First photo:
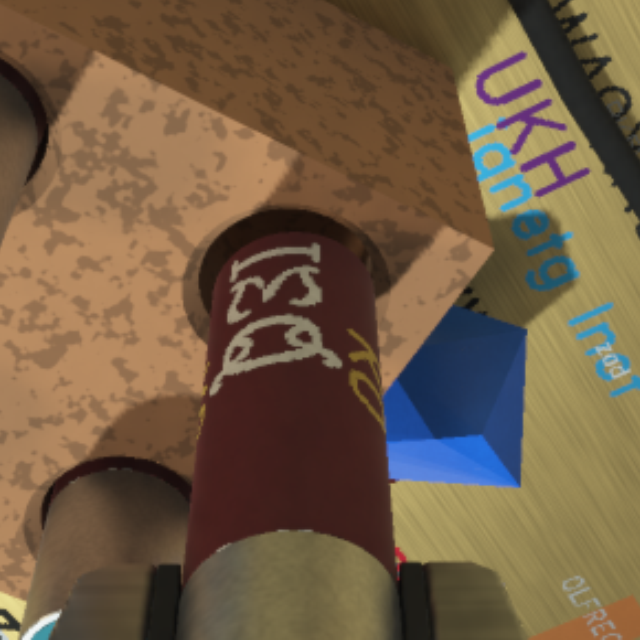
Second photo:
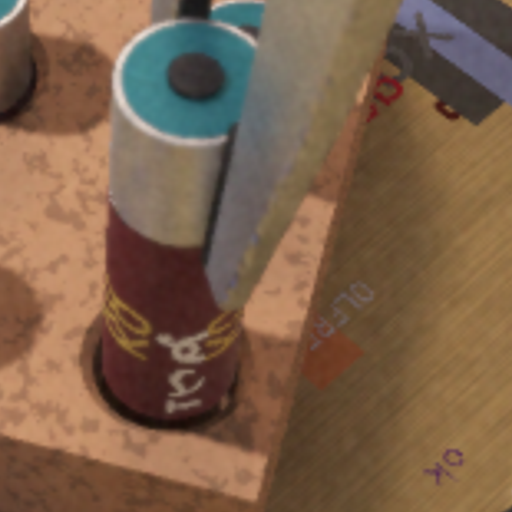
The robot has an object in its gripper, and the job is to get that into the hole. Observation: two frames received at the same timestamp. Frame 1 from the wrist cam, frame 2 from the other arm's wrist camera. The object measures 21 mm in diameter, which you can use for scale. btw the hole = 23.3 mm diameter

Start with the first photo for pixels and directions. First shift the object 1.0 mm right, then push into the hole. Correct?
No. That move goes the wrong way. Move the object 1.0 mm left. Then slide it straight in.
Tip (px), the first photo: (294, 297)
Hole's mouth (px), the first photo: (286, 292)
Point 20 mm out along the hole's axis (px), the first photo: (284, 399)
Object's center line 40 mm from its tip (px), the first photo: (290, 548)
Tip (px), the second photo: (168, 361)
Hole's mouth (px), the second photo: (166, 360)
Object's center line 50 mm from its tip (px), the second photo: (186, 172)
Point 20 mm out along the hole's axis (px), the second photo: (172, 291)
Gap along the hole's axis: 1.2 mm
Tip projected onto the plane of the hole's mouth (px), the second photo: (168, 365)
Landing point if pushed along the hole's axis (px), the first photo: (294, 292)
